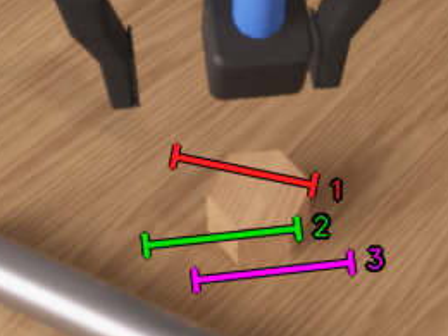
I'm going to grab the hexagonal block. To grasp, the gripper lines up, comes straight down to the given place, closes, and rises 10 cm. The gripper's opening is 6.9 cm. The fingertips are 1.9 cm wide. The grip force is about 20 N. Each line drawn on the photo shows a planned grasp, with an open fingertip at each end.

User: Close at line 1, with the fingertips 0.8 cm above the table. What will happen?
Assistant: A finger catches its edge, and pushes it aside.
